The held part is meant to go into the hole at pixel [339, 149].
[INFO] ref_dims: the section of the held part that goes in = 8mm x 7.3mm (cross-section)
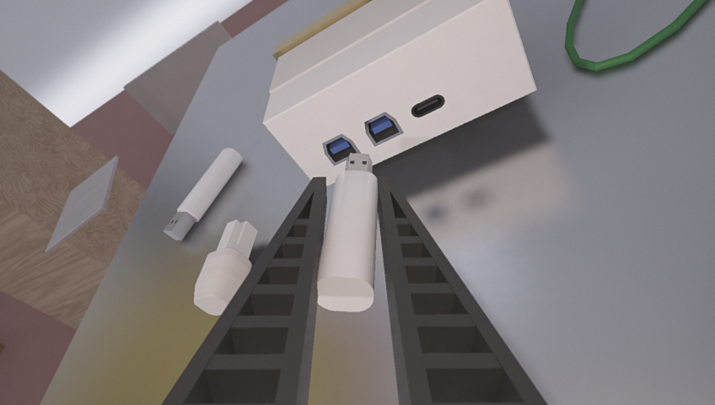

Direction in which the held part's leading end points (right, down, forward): [0.08, -0.58, 0.81]
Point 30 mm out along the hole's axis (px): (338, 212)
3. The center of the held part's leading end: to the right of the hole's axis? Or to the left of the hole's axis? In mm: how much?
Right, 6 mm
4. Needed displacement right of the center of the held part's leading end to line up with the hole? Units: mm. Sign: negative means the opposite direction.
-6
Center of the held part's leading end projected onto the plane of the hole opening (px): (358, 142)
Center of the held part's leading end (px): (359, 163)
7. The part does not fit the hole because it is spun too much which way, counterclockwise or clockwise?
clockwise
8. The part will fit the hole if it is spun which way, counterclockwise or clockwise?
counterclockwise
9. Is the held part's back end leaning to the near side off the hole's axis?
Yes
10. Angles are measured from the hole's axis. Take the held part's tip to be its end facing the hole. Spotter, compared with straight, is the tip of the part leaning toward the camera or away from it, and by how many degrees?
Away from the camera, 7.9°
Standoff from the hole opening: 11 mm
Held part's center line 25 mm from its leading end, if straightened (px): (360, 222)
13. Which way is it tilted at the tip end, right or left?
right
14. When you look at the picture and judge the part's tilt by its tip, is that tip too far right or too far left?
The tip is too far right.
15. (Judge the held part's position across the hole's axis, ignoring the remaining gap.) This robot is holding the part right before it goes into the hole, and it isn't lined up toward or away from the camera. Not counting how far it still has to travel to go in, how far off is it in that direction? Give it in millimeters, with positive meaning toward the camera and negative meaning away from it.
+3 mm
